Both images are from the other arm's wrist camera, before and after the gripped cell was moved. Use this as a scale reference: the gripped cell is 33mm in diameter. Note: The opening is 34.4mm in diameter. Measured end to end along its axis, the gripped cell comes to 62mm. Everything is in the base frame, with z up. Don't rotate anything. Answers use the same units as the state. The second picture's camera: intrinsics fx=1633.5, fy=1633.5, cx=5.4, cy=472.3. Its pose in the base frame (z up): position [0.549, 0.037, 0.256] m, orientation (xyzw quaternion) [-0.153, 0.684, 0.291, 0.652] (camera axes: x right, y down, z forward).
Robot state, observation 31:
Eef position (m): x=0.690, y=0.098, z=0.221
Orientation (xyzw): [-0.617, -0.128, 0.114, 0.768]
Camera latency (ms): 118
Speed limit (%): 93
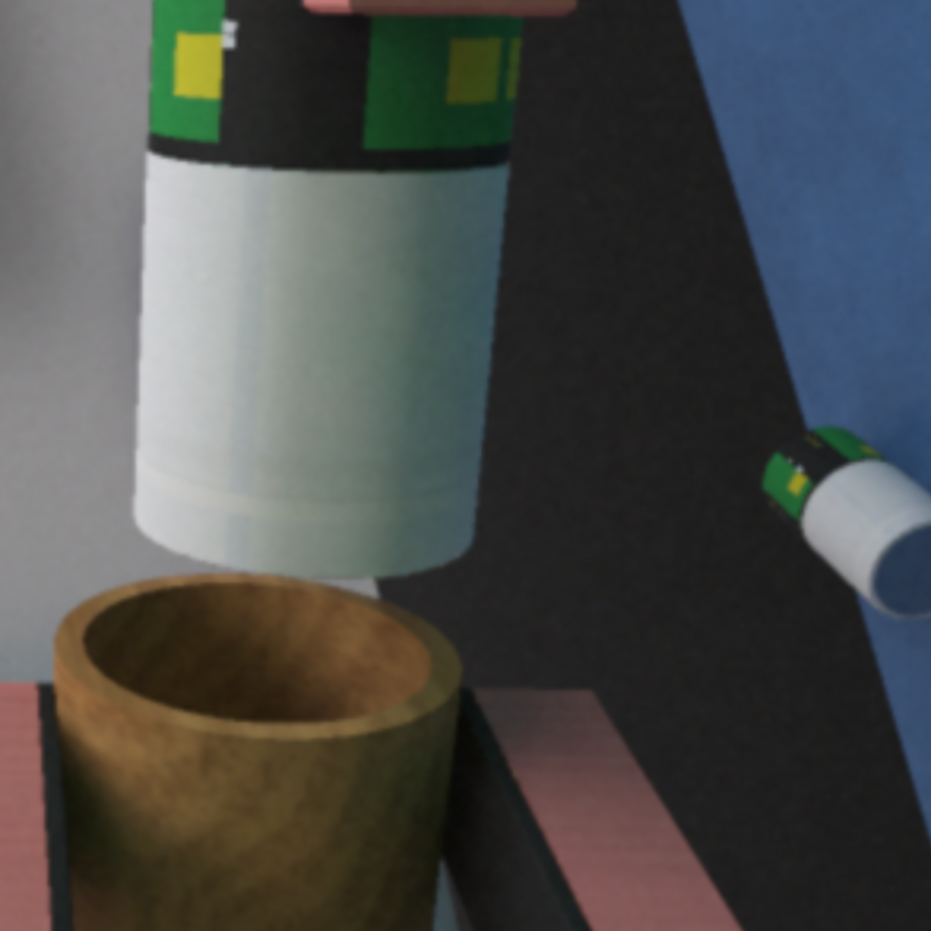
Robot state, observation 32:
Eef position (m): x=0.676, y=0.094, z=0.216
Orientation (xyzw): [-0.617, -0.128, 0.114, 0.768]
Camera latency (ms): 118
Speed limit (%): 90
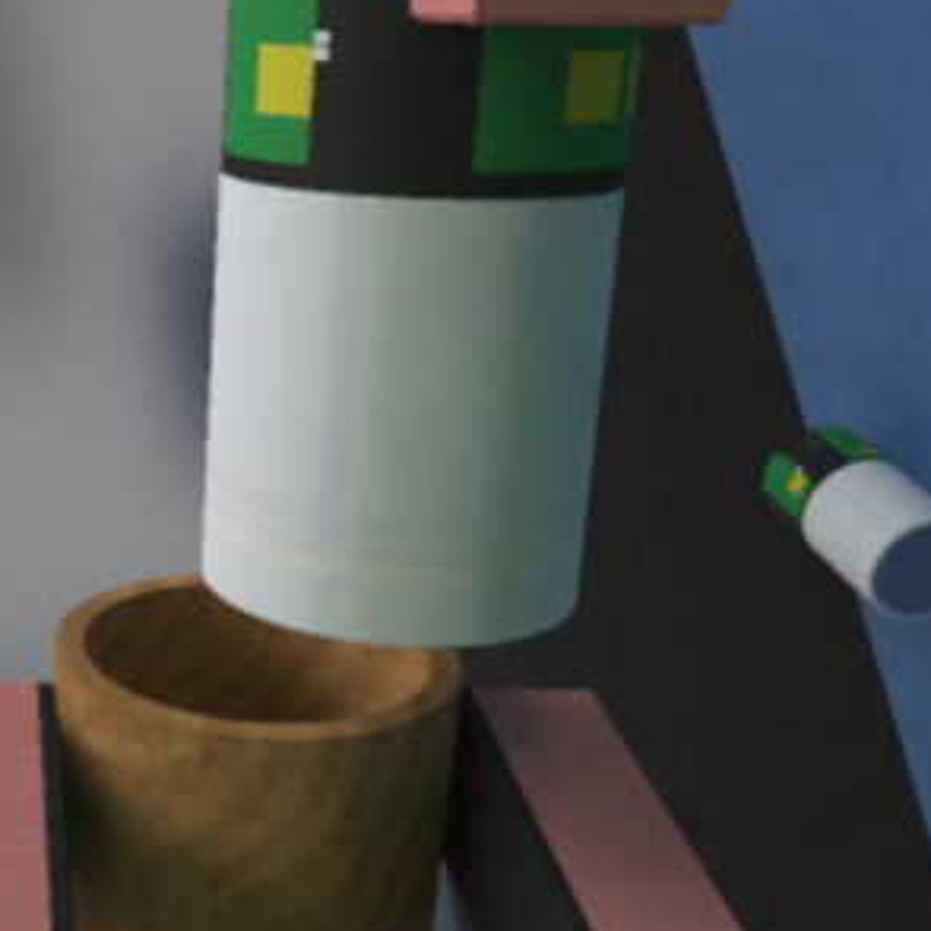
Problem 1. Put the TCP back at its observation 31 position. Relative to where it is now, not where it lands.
x=0.014, y=0.004, z=0.005
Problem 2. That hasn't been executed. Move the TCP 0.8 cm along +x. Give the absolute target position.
x=0.684, y=0.094, z=0.216
